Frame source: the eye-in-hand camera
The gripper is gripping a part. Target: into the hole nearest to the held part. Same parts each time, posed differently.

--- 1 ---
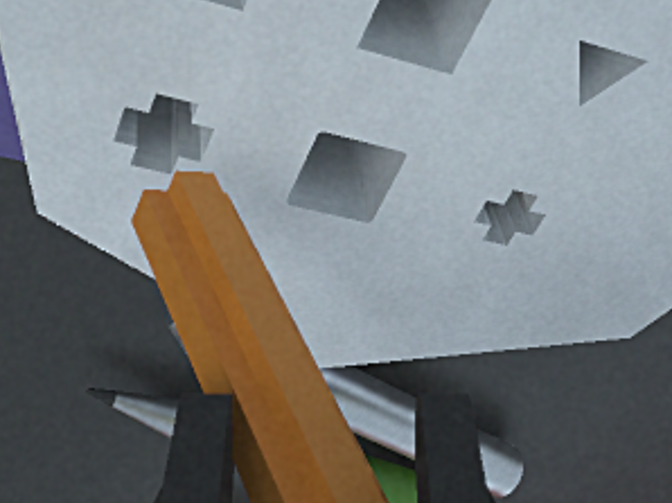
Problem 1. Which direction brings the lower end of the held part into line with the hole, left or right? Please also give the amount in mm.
1.6 mm left

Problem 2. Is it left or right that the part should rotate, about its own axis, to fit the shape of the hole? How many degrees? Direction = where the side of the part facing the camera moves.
2 degrees left

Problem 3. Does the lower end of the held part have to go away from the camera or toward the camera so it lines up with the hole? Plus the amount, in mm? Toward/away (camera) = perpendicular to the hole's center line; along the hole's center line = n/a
2.6 mm toward
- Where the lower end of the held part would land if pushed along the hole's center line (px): (178,153)
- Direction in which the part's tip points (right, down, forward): [-0.40, -0.64, 0.65]

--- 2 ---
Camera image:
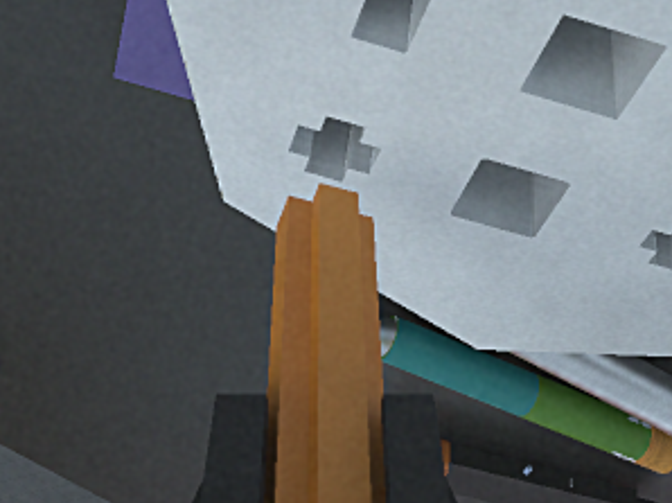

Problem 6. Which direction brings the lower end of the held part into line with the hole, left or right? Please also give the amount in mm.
0.3 mm left

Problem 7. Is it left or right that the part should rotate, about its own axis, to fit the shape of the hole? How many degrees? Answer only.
2 degrees left

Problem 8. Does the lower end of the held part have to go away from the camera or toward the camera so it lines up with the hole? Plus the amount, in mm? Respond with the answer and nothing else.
1.6 mm away
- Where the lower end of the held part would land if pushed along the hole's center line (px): (338,141)
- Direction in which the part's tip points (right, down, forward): [0.00, -0.58, 0.82]

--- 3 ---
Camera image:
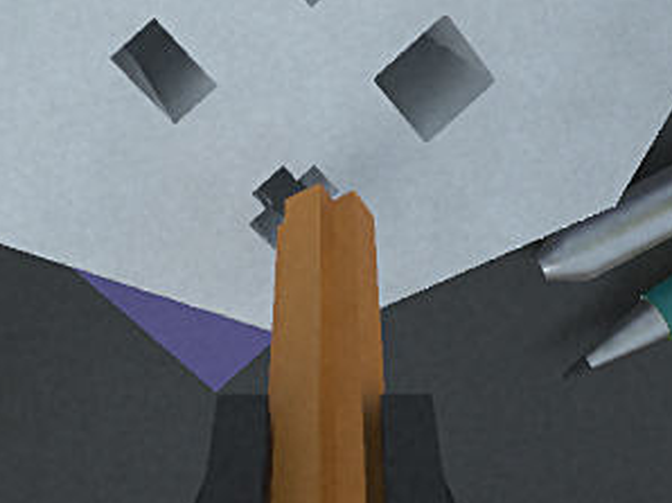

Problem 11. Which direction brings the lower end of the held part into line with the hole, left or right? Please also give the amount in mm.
1.4 mm left

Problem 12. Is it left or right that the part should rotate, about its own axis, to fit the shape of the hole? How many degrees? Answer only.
6 degrees left

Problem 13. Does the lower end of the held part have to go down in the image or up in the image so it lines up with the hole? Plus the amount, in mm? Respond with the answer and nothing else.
1.2 mm down
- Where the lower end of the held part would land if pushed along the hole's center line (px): (306,196)
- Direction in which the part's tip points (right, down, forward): [0.00, -0.58, 0.82]

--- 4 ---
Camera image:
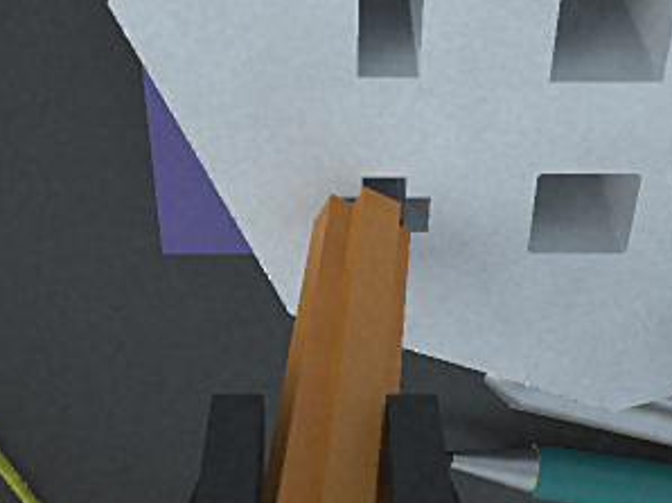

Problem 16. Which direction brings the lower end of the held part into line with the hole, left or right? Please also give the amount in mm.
2.3 mm right

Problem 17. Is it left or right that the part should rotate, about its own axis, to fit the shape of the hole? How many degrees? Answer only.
26 degrees left

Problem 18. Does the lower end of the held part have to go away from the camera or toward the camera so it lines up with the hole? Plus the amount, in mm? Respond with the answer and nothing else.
0.8 mm toward
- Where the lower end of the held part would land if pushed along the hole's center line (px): (362,221)
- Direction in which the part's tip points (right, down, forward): [0.11, -0.56, 0.82]

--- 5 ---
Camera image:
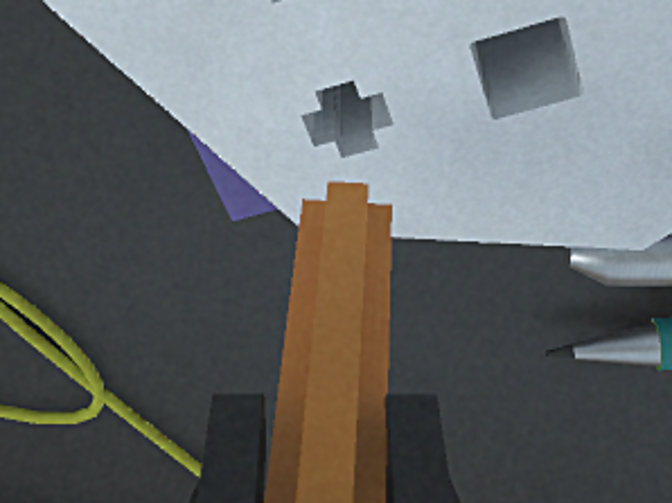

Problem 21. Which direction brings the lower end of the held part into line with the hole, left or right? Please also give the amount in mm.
0.4 mm right

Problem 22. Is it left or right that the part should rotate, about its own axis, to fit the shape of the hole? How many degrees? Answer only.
20 degrees left

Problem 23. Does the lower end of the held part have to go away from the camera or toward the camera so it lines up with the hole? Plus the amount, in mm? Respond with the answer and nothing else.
2.2 mm toward
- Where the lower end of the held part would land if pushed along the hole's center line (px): (344,135)
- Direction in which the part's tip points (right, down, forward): [0.06, -0.60, 0.80]

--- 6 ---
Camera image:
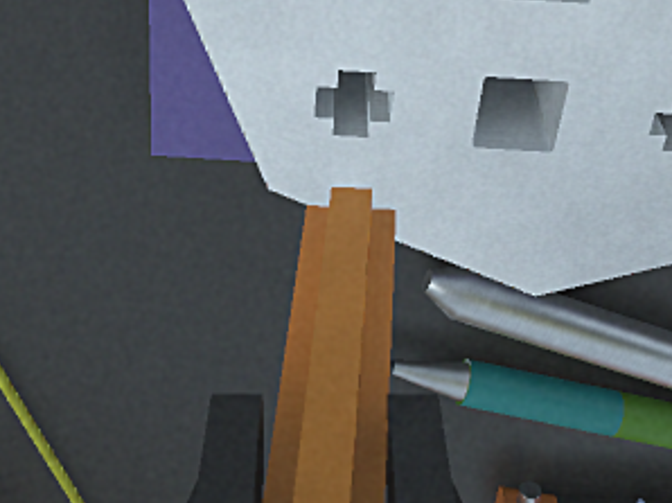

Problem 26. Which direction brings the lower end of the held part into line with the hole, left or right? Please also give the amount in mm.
0.8 mm right

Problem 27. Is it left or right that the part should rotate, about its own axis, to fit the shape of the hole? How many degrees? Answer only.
4 degrees right

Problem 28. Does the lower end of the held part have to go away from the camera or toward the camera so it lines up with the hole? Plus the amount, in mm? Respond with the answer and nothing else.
2.5 mm away
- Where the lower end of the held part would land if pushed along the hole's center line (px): (347,88)
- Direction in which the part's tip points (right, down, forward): [0.08, -0.57, 0.82]

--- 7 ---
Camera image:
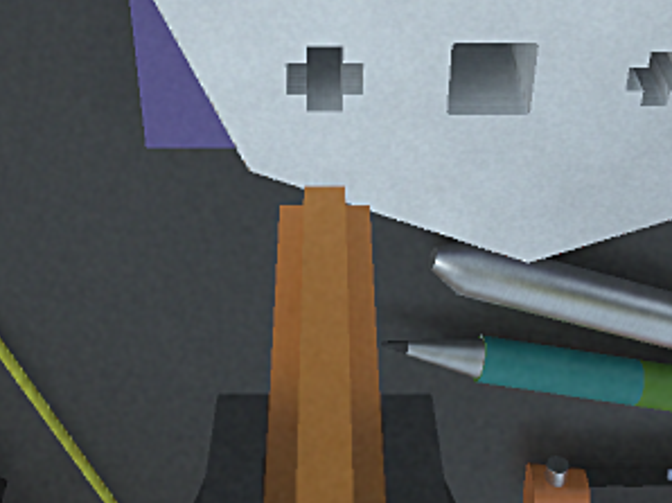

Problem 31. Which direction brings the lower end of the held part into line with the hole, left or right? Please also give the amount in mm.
0.0 mm

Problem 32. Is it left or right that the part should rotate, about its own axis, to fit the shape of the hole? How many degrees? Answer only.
0 degrees

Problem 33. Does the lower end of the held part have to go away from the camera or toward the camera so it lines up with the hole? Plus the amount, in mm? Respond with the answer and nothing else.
0.0 mm
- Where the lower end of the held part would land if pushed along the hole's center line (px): (324,79)
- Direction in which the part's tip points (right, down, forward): [0.00, -0.58, 0.82]

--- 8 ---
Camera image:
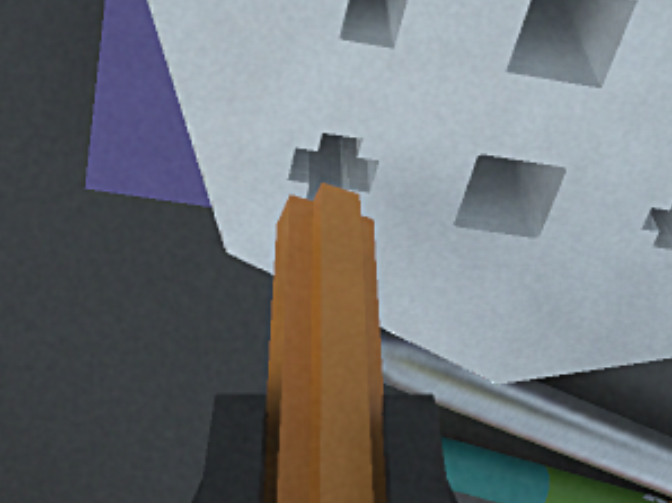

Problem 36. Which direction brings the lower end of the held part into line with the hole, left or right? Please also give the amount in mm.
1.3 mm right

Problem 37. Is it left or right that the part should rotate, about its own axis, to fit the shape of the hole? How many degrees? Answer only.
9 degrees left

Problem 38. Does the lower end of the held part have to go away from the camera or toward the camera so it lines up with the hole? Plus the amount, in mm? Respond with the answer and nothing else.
1.7 mm away
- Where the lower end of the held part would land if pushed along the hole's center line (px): (322,159)
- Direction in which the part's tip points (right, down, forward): [0.00, -0.58, 0.82]
